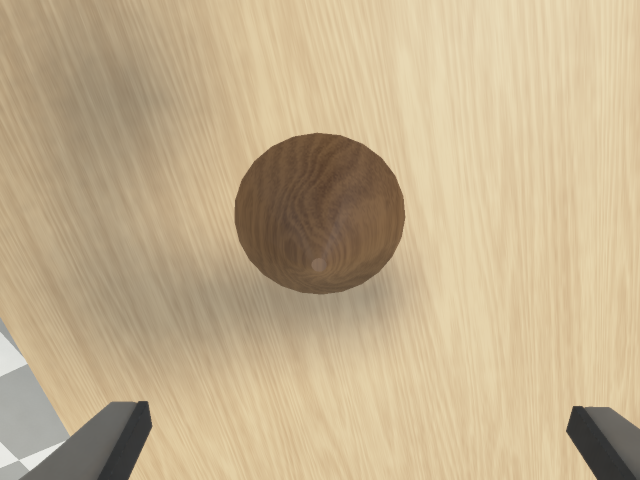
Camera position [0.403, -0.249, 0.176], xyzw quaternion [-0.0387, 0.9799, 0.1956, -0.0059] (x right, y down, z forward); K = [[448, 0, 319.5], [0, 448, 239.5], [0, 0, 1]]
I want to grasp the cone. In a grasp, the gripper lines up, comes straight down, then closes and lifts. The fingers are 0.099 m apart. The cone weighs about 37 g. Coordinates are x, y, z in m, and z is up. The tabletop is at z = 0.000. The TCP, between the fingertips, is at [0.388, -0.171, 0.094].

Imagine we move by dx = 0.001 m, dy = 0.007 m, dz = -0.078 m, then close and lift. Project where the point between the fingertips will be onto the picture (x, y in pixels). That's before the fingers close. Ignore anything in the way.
[339, 285]

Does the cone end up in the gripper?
No.

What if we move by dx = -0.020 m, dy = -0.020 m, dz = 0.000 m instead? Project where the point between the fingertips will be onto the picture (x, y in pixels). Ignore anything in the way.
[461, 349]

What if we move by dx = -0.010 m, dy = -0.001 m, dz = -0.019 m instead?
[390, 363]

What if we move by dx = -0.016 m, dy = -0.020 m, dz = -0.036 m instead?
[411, 276]

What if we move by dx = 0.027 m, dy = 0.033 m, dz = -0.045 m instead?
[263, 386]

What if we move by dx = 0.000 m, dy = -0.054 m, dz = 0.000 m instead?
[391, 199]

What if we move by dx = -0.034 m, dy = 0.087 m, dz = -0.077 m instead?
[397, 439]
